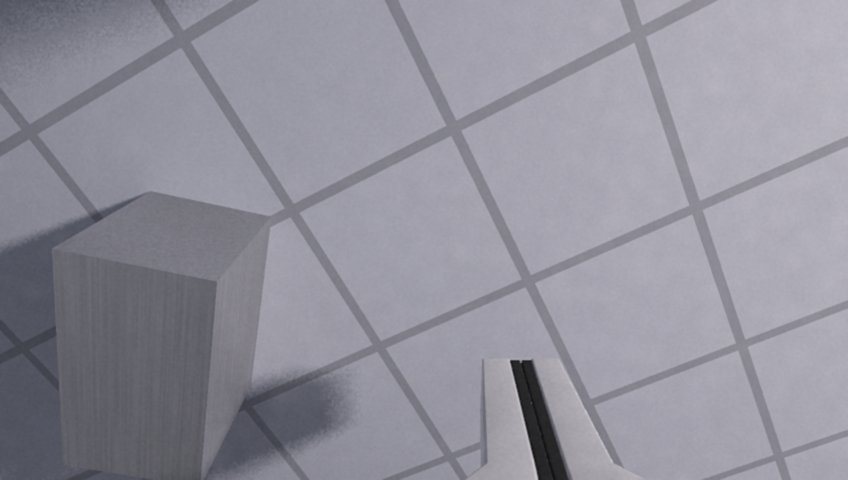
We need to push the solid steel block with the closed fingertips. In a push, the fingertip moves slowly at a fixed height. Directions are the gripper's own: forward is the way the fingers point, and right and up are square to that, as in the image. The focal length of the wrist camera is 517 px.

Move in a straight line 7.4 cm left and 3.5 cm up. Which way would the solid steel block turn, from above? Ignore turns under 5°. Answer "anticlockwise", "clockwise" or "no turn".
anticlockwise

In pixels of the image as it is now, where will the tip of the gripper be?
[93, 227]

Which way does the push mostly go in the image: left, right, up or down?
left
